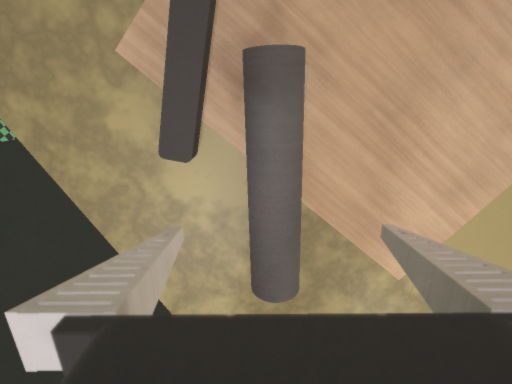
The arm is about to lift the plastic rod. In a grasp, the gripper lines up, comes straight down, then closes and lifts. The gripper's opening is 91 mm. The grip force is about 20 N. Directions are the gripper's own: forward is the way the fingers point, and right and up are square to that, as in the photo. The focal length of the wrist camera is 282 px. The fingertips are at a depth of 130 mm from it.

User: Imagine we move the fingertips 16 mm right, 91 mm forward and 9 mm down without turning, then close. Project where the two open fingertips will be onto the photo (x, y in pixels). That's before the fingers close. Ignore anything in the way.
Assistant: [234, 190] and [352, 189]

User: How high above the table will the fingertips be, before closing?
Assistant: 22 mm

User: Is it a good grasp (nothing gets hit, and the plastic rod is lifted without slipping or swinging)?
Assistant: Yes.

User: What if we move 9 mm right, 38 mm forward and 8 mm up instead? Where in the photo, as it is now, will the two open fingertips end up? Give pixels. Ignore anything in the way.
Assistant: [213, 190] and [371, 188]

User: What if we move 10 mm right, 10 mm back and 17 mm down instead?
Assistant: [204, 278] and [408, 276]

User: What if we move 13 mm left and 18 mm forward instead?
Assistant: [166, 217] and [341, 215]

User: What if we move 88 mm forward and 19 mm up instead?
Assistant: [210, 155] and [334, 153]

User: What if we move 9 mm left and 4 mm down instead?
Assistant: [164, 240] and [360, 238]

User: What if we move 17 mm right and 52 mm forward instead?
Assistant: [230, 195] and [374, 193]

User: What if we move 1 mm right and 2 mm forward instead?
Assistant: [186, 230] and [381, 228]

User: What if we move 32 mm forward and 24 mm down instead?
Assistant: [200, 244] and [353, 243]
